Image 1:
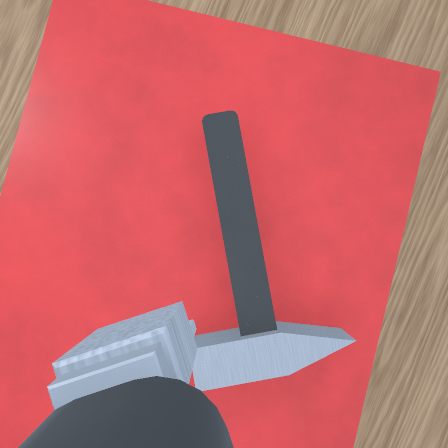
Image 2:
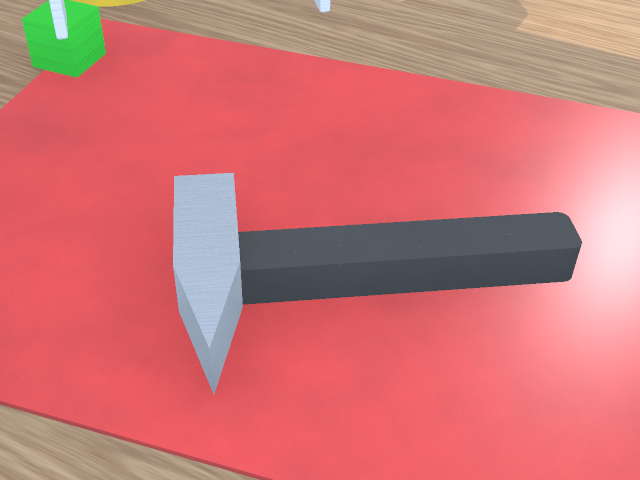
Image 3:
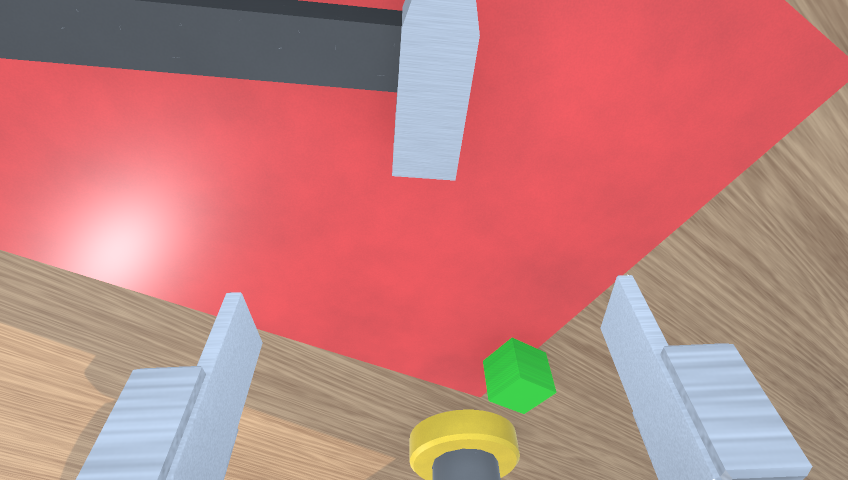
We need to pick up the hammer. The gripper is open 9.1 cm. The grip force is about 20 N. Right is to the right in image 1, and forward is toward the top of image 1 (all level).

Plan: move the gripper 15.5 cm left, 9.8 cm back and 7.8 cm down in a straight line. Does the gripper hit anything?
No
